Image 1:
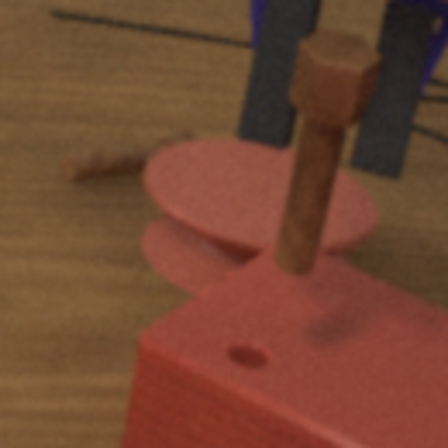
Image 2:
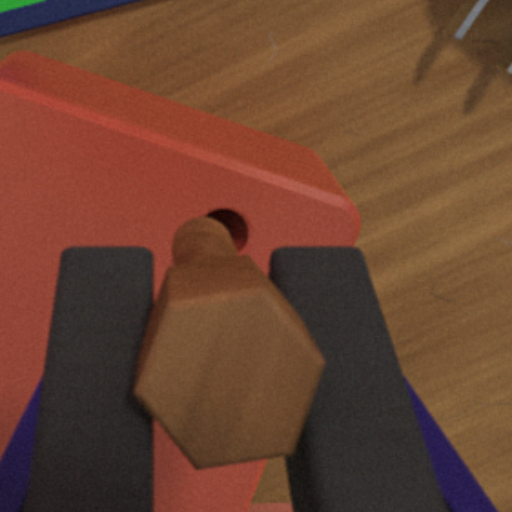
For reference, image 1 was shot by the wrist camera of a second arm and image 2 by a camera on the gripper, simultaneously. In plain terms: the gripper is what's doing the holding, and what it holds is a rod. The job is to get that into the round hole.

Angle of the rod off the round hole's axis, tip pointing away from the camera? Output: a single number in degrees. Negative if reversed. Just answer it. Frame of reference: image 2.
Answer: 11

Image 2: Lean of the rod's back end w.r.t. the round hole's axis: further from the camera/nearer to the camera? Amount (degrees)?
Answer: Nearer, 11°

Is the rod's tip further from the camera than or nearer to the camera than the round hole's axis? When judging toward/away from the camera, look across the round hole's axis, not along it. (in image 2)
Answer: Nearer

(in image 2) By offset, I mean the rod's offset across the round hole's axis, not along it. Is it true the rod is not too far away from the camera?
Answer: Yes
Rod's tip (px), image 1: (294, 262)
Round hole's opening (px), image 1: (249, 354)
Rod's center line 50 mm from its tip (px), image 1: (340, 51)
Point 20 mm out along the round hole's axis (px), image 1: (266, 276)
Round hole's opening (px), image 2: (223, 235)
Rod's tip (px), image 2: (202, 247)
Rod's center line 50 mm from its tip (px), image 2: (229, 376)
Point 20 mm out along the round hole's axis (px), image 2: (233, 284)
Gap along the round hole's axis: 30.3 mm
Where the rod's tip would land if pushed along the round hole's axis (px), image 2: (192, 180)
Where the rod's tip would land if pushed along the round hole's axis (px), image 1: (265, 384)

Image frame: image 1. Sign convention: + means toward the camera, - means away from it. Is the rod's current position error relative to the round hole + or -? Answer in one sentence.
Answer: The error is +.

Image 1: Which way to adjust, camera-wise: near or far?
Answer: Far.
